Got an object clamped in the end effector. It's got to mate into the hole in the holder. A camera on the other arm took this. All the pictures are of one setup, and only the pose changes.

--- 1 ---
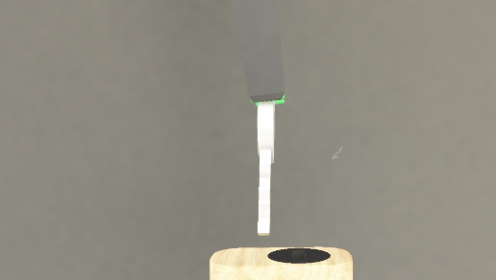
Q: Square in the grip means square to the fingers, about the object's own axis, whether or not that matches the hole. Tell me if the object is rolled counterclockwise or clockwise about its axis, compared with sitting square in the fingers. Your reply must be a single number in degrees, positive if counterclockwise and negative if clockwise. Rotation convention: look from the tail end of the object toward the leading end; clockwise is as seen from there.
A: 0
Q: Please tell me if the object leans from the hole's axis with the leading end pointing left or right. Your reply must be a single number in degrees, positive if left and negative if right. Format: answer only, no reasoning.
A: 1
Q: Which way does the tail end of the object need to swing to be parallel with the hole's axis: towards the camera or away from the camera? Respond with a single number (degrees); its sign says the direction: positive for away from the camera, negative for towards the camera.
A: -25
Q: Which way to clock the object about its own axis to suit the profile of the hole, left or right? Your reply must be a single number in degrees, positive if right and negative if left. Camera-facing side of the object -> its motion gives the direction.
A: 0

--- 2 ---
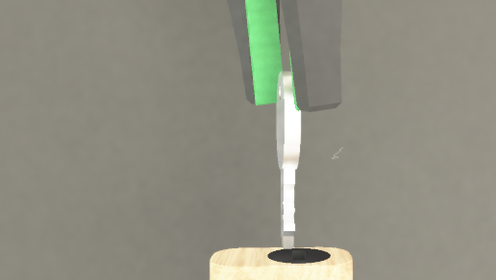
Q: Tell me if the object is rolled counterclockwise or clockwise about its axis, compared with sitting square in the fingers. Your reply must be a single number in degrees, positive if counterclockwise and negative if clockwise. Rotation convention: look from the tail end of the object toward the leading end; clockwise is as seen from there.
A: -21
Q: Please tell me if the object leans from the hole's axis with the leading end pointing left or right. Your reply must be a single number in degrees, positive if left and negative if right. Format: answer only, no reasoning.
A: 0
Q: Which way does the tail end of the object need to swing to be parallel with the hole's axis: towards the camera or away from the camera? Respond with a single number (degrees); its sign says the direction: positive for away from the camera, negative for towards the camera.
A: 0
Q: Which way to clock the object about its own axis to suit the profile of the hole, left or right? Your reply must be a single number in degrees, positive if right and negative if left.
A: -5

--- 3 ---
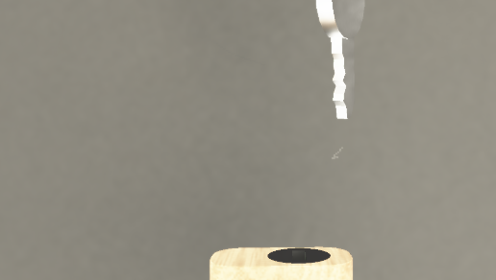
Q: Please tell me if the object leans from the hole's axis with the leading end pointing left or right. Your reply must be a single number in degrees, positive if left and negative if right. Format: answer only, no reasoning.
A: -1
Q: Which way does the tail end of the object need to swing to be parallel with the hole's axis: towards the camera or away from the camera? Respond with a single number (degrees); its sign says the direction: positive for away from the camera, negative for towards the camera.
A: 12
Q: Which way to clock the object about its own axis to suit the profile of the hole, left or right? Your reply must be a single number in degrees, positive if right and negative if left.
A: 26

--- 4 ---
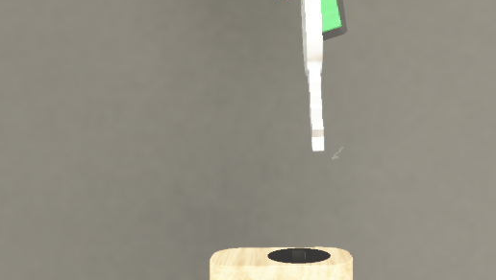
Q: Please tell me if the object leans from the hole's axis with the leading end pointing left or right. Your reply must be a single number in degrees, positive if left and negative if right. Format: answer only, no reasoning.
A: -3
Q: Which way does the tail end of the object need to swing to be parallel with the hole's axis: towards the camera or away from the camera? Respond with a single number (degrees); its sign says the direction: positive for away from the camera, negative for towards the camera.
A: -7
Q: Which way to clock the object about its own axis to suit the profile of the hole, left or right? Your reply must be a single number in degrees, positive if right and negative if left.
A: 1

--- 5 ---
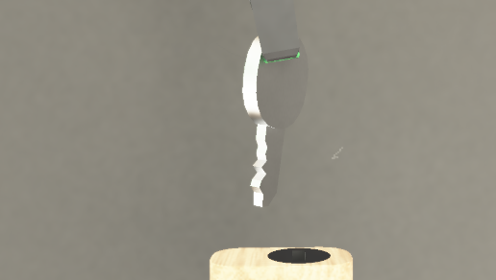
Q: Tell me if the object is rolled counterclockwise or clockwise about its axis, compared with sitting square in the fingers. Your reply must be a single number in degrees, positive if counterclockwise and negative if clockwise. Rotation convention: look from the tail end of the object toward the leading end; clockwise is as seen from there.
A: -31
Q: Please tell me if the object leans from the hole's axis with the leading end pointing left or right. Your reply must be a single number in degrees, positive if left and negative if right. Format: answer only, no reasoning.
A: 8
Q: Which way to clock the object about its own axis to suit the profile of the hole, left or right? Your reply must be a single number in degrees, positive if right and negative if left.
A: 31
